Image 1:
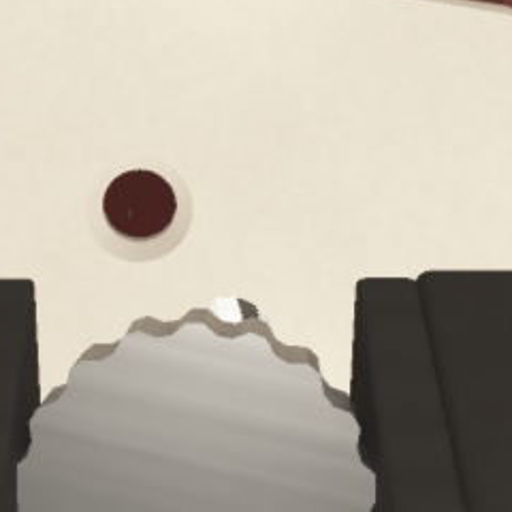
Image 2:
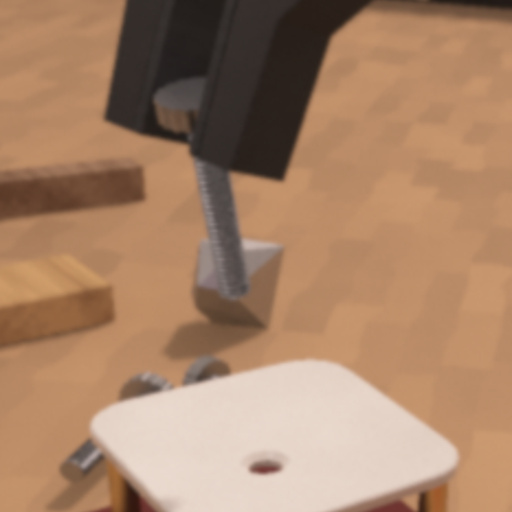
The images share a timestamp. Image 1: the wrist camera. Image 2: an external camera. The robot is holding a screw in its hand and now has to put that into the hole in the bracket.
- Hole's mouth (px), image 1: x=139, y=209
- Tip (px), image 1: x=229, y=341
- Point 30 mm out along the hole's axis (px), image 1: x=120, y=360
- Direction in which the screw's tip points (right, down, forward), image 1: [0.05, 0.10, 0.99]
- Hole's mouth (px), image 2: x=265, y=462
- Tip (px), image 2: x=235, y=292
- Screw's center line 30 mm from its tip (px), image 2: x=201, y=115
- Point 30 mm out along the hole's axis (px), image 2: x=259, y=292
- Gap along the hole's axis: 28 mm
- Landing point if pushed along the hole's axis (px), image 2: x=242, y=450
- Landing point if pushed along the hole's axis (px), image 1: x=219, y=204
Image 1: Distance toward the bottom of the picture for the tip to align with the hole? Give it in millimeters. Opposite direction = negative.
0
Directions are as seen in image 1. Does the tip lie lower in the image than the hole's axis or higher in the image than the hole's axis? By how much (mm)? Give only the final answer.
0 mm
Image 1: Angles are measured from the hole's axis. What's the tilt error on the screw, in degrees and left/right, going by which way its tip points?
4° right
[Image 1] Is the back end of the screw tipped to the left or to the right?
left
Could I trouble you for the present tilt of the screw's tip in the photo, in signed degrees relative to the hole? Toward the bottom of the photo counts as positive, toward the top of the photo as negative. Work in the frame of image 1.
+11°
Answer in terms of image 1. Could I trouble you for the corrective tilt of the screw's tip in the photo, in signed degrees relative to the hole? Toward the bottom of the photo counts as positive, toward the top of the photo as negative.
-11°
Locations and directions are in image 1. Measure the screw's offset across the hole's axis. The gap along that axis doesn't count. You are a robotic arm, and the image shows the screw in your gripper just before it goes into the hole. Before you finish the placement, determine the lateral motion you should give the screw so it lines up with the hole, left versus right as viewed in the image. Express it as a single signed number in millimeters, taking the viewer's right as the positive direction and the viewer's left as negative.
-6 mm
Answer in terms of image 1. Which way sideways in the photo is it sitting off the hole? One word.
right
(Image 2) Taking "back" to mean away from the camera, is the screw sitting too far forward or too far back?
too far back
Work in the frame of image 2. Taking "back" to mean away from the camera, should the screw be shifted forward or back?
forward
